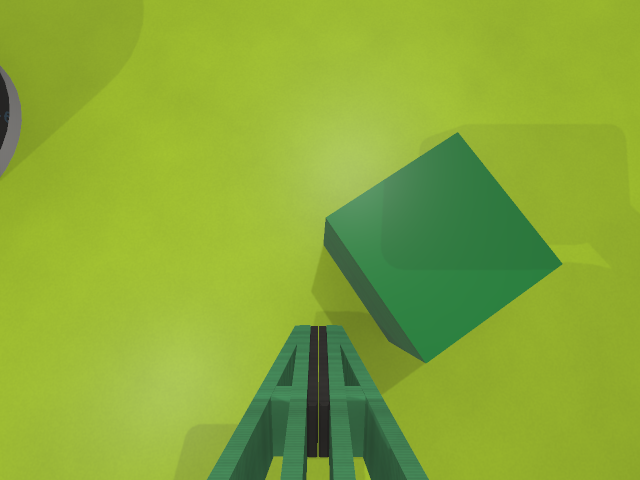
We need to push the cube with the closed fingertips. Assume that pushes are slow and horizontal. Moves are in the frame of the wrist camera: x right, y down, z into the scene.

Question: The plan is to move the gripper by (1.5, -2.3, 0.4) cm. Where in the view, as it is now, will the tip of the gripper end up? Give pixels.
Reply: (368, 267)

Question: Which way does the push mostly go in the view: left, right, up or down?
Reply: up

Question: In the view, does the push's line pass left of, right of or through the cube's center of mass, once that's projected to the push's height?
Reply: Left of it

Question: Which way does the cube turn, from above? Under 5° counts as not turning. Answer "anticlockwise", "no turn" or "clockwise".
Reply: clockwise

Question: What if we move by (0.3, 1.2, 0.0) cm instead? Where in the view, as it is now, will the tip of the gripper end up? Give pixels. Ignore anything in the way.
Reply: (330, 387)
